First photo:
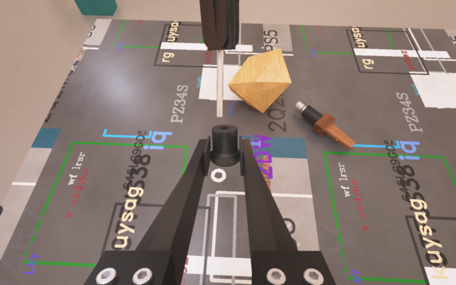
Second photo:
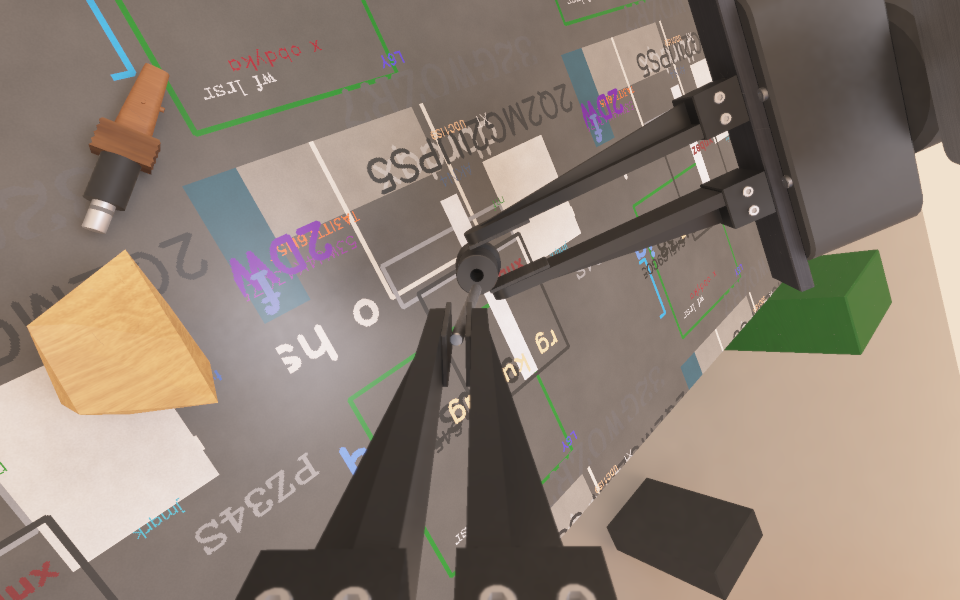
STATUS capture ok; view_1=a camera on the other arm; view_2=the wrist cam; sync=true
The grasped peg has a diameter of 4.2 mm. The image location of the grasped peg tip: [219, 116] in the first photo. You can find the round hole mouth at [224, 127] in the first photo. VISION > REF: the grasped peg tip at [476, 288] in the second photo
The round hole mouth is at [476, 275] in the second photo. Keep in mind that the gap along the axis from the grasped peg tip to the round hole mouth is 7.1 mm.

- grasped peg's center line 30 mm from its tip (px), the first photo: [220, 68]
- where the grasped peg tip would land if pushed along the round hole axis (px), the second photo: [476, 283]
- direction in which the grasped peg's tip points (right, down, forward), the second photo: [0.11, -0.31, 0.94]
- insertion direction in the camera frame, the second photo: [0.03, -0.32, 0.95]
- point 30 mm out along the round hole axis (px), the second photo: [474, 298]
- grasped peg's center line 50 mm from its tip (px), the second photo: [457, 337]

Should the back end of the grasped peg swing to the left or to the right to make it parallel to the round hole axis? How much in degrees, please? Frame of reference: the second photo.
right, 5 degrees

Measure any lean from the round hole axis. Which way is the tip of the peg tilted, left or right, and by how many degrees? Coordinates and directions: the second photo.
Right, 5 degrees
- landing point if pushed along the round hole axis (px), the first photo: [219, 127]
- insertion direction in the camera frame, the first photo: [0.02, 0.94, 0.34]

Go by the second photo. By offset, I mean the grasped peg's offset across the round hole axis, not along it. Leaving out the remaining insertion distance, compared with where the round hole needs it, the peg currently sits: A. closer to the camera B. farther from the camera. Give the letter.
B

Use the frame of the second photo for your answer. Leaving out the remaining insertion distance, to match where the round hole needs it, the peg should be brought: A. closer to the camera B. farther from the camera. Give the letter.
A

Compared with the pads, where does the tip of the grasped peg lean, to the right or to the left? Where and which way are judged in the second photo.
right

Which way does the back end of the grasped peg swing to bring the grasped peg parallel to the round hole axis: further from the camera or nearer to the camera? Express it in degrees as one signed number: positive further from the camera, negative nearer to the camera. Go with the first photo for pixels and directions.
-4

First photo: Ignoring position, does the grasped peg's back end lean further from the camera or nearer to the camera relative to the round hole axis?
further
